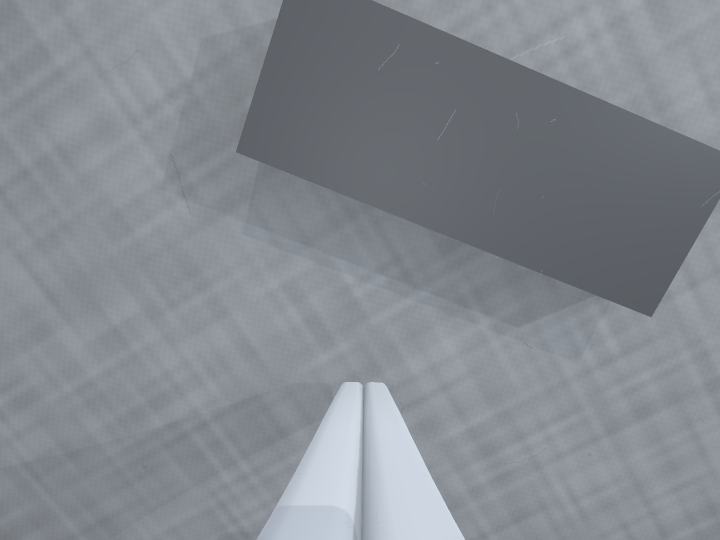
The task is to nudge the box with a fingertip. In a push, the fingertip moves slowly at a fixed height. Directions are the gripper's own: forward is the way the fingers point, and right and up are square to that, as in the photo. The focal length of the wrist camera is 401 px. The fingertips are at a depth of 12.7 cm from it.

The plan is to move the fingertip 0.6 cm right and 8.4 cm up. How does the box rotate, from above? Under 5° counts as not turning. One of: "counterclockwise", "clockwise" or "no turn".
clockwise

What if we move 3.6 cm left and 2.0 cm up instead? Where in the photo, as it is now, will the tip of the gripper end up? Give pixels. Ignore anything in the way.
(247, 336)

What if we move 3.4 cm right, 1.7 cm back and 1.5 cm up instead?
(491, 381)
